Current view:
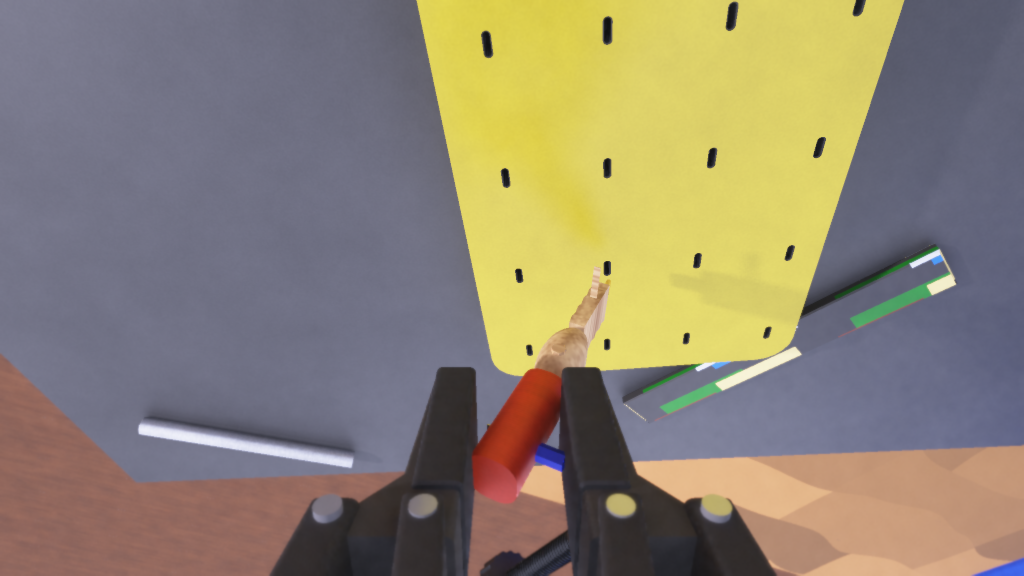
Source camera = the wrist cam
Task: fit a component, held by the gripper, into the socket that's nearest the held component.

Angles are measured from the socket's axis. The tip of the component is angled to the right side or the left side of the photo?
It is angled to the right side.

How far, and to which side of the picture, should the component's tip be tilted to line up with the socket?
23° to the left

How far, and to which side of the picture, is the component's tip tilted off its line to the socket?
23° to the right

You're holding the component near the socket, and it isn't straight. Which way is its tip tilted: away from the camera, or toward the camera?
away

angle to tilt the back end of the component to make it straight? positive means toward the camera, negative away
-15°

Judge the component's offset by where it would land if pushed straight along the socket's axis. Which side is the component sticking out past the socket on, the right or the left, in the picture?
left

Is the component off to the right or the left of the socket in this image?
The left

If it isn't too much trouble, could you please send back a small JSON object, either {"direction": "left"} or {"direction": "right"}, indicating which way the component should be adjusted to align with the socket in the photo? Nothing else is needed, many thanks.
{"direction": "right"}

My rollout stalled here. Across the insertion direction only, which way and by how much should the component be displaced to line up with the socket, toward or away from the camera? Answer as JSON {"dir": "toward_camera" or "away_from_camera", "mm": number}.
{"dir": "away_from_camera", "mm": 2}

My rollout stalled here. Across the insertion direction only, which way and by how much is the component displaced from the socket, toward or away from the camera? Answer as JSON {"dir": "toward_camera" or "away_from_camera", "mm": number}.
{"dir": "toward_camera", "mm": 2}

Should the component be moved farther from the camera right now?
Yes
